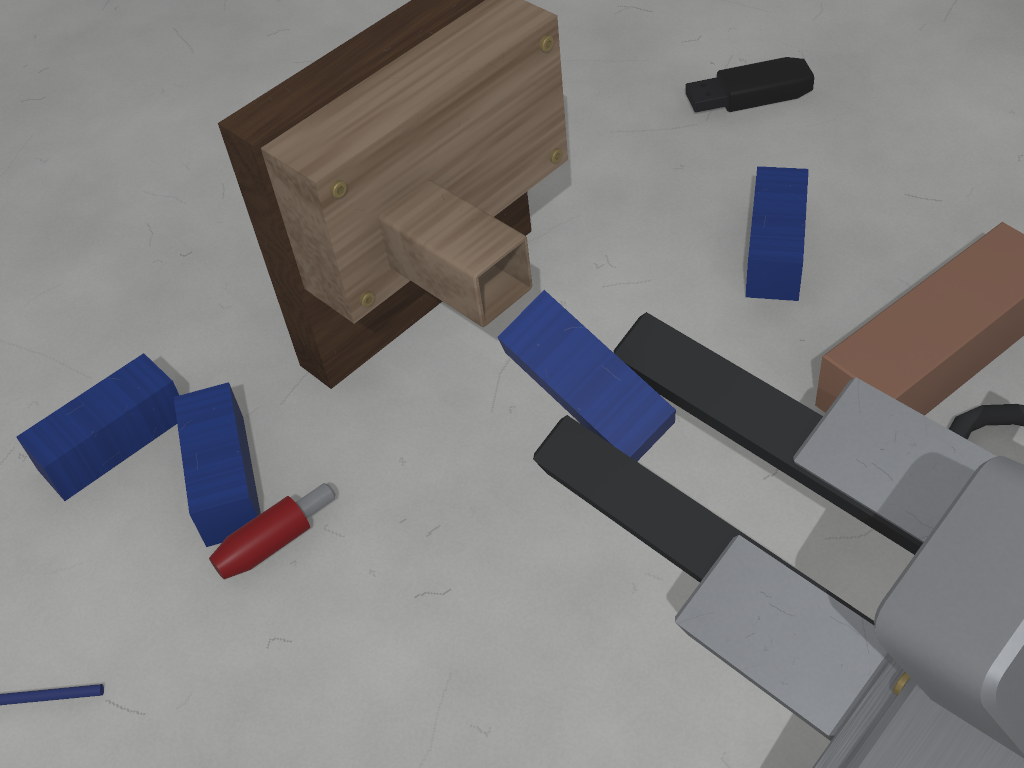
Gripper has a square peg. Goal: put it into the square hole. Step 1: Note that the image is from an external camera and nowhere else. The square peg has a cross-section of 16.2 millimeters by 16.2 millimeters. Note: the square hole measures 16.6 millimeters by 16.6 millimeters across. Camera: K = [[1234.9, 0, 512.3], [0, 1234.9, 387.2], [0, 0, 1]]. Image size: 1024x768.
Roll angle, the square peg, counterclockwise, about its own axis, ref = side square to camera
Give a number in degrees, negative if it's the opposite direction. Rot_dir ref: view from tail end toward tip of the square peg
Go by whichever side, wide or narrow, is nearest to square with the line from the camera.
-7
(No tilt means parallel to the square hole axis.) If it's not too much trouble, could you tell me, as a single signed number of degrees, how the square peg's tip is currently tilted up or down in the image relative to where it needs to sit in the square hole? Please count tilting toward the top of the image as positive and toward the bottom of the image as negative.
+10°
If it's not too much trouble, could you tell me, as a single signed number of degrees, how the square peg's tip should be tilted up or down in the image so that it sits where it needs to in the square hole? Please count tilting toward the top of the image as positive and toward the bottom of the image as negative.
-10°
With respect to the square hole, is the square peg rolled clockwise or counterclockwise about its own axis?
Counterclockwise
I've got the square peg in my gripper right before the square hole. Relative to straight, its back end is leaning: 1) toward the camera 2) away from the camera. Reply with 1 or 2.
2
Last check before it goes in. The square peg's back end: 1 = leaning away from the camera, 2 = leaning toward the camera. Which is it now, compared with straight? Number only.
1
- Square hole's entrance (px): (504, 282)
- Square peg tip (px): (524, 322)
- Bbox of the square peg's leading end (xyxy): [497, 289, 549, 353]
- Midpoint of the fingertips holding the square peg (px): (591, 390)
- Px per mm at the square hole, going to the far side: 2.2
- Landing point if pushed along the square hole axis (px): (491, 301)
